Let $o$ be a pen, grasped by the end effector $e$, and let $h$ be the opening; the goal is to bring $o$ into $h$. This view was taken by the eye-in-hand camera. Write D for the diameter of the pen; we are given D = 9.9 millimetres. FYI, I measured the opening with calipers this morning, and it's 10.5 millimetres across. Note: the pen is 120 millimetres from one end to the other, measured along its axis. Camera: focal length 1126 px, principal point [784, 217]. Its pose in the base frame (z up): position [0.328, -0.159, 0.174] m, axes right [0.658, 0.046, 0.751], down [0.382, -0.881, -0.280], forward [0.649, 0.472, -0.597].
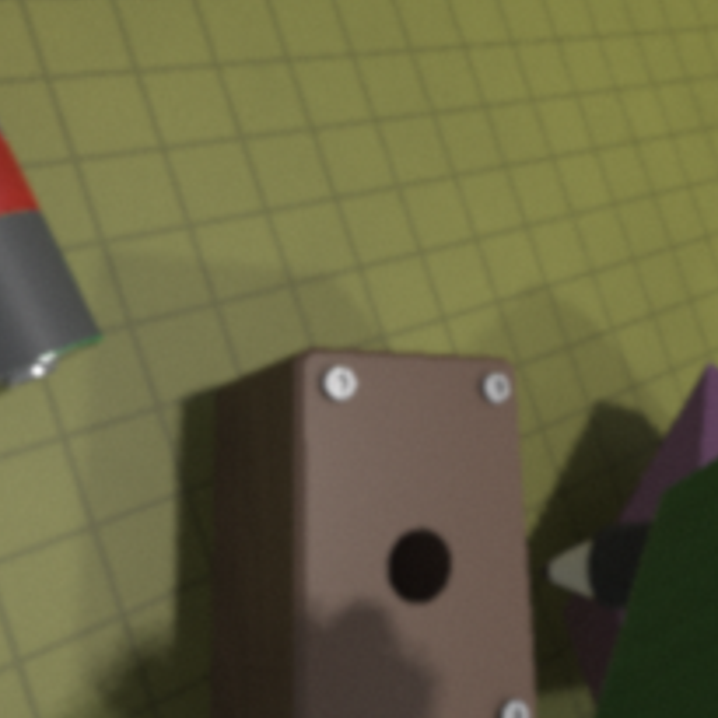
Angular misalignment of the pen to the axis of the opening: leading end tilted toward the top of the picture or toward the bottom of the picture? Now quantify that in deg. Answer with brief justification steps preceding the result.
Leading end at [540, 571]
10 mm back along its center line: [599, 567]
If it were straight, that would be at [592, 563]
The difference has a component of 4.8 px toward the bottom of the picture
At about 8.68 px/mm, that's 4.8 / 8.68 = 0.6 mm
Its rear end leans asin(0.6 / 10) = 3° that way, so its leading end points toward the top of the picture
=> 3° up

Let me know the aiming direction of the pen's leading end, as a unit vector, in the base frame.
[-0.11, 0.03, -0.99]

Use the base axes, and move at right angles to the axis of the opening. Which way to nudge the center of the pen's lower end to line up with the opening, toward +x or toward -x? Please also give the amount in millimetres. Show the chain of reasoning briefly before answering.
Move toward the bottom of the picture ≈ -3.2 mm, along [0.30, -0.95, 0.00]
Move further from the camera ≈ 1.8 mm, along [0.95, 0.30, 0.00]
x: -3.2 × 0.3 + 1.8 × 0.95 = 0.8 mm
=> 0.8 mm +x

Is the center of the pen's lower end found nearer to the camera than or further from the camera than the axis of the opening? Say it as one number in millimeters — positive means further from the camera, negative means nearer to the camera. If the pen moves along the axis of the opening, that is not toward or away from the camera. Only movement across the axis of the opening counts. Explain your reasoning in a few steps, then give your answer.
Leading end at [540, 571], opening at [420, 565]
Gap along the axis ≈ 29.4 mm
Pushed straight in, it lands at [410, 590]
Its miss has a component of 11.2 px nearer to the camera
Scale that way ≈ 6.38 px/mm
Offset = 11.2 / 6.38 = 1.8 mm
=> -1.8

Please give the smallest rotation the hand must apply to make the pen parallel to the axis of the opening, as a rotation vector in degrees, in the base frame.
[-1, -6, 0]

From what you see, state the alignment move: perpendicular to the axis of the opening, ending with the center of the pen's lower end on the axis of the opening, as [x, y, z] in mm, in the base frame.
[0.7, 3.6, 0.0]
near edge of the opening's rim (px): [386, 570]
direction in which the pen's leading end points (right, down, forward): [-0.82, 0.22, 0.54]
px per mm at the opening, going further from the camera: 6.3
